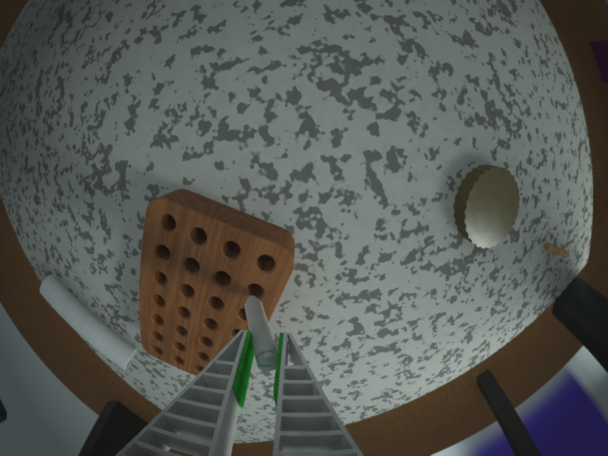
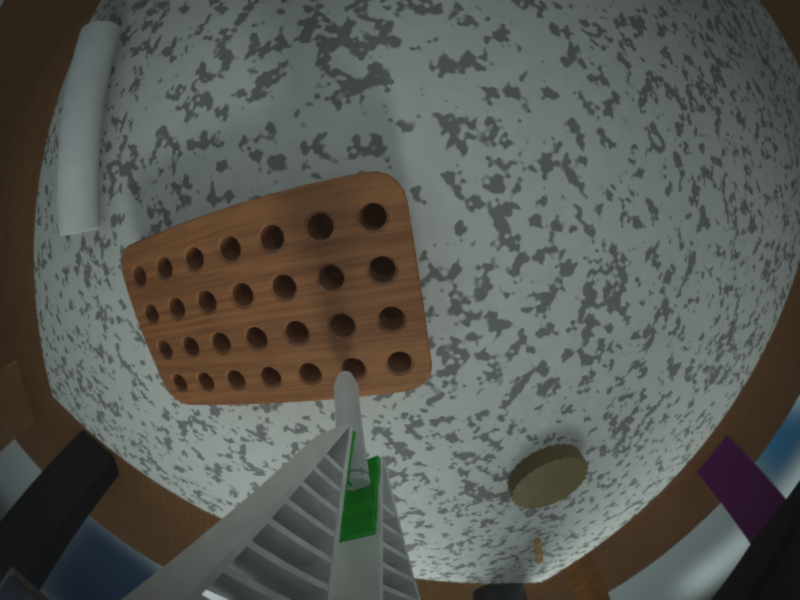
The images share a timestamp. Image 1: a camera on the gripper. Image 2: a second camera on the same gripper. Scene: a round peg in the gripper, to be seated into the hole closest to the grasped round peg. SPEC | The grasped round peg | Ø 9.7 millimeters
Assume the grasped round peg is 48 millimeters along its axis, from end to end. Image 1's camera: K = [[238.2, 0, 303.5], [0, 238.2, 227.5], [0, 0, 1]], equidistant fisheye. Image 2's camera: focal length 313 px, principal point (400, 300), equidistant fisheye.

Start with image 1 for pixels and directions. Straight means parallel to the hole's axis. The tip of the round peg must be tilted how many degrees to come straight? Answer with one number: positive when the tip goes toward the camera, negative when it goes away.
+7°
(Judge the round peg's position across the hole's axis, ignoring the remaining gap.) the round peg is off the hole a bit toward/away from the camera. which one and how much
away, 2.8 mm
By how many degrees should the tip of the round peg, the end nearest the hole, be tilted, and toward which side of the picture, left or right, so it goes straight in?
17° to the right
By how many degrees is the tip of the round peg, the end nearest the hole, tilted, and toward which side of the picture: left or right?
17° to the left
